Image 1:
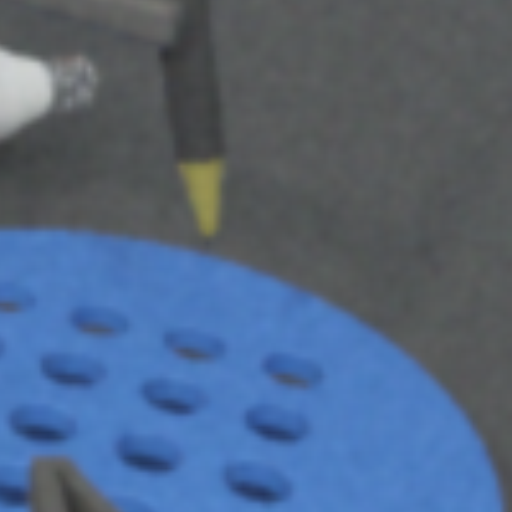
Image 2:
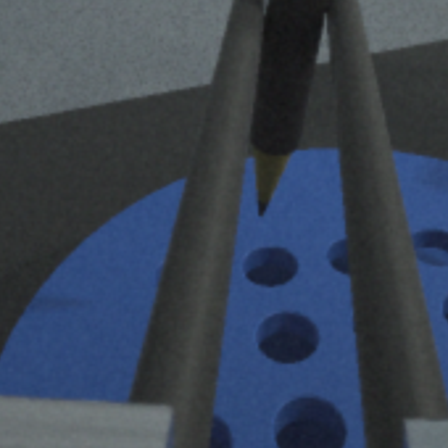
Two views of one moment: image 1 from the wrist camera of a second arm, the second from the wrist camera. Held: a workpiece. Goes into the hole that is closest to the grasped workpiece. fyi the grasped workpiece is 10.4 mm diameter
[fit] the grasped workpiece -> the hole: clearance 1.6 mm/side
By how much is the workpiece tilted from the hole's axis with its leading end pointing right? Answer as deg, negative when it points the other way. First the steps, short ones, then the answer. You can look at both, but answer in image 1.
Leading end at [211, 255]
30 mm back along its center line: [195, 115]
If it were straight, that would be at [237, 114]
The difference has a component of 41.7 px left
At about 5.38 px/mm, that's 41.7 / 5.38 = 7.8 mm
Its top leans asin(7.8 / 30) = 15° that way, so its leading end points right
=> 15

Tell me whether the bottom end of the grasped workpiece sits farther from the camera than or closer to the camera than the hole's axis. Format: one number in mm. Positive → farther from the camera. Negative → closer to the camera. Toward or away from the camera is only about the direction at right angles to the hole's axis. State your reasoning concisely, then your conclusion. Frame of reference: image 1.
Image 1: leading end at [211, 255], hole at [174, 394]
Image 2: leading end at [261, 214], hole at [286, 335]
Let g be the gap along the axis, d the offset away from image 1's camera, and s the offset to the right in image 1
s ≈ 2.1 mm
In image 1 it looks 27.8 mm out along the axis: 0.84 g + 0.54 d = 27.8
In image 2 it looks -5.8 mm across the axis (right is positive): -0.95 d - 0.31 s = -5.8
Solving: g = 29.6 mm, d = 5.4 mm
=> 5.4

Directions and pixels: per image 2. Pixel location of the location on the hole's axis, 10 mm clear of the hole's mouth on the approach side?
[287, 296]

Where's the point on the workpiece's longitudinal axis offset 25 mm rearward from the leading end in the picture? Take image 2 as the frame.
[276, 124]

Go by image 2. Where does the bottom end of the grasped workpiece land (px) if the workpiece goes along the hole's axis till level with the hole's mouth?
[260, 333]

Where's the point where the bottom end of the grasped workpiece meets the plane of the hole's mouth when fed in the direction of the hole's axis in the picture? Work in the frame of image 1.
[187, 382]

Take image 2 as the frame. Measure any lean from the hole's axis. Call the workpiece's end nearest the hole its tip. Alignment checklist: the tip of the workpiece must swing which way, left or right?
right

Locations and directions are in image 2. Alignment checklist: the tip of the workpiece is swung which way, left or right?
left
